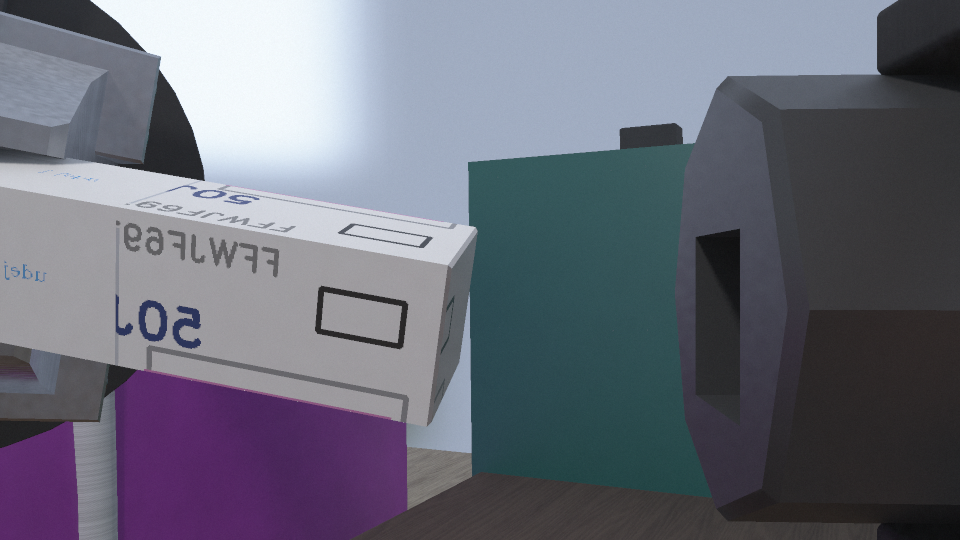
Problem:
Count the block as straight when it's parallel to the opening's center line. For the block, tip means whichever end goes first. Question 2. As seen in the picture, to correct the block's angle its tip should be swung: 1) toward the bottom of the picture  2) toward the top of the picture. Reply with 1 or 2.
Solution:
2
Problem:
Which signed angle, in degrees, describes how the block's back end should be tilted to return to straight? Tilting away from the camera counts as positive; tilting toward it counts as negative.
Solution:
-3°
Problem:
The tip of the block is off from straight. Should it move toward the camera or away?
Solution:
away
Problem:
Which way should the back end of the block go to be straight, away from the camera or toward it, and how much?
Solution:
Toward the camera, 3 degrees.
